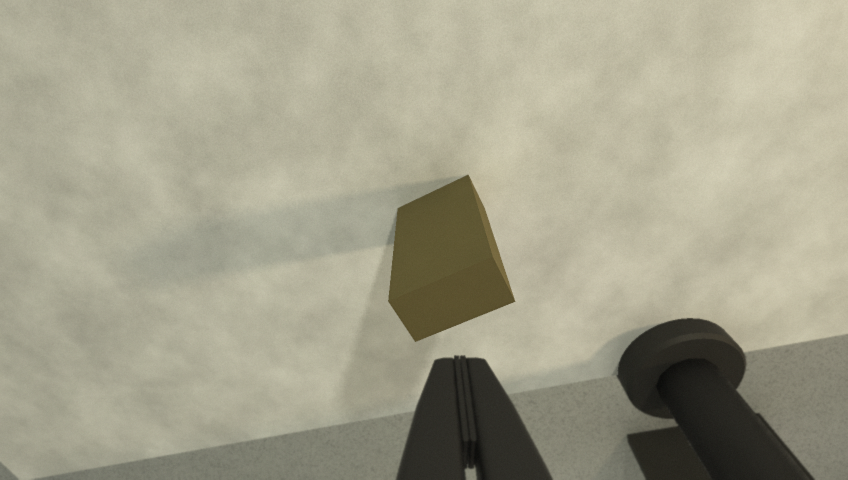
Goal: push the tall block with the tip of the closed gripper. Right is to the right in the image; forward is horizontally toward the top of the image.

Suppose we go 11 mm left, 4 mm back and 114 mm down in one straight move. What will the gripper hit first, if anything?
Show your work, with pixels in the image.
Path of the gripper's tip: (459, 368) to (417, 207)
Height above the table: 182 mm to 68 mm
Nothing is in the way.
Answer: Nothing
